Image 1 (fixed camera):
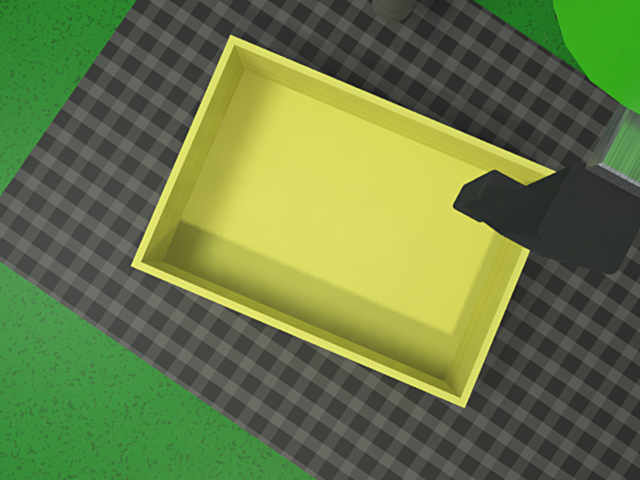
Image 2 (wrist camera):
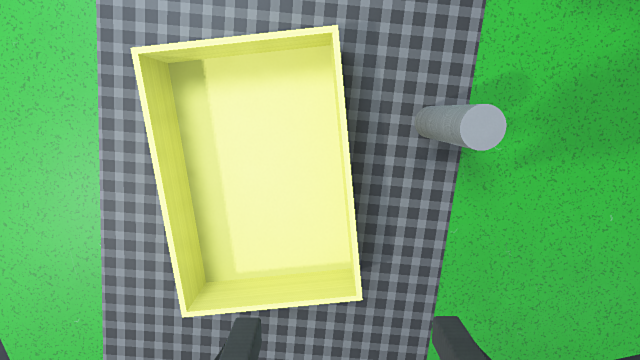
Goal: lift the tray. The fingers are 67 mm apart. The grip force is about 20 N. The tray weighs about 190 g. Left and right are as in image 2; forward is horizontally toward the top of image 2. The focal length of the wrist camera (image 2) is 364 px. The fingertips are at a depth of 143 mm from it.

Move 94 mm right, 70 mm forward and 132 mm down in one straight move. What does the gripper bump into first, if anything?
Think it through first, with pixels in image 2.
Path of the gripper's tip: (346, 330) to (467, 132)
Height above the table: 174 mm to 42 mm
Nothing is in the way.
Answer: Nothing

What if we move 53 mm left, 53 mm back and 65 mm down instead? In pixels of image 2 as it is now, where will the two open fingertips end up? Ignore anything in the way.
(191, 346) and (304, 345)
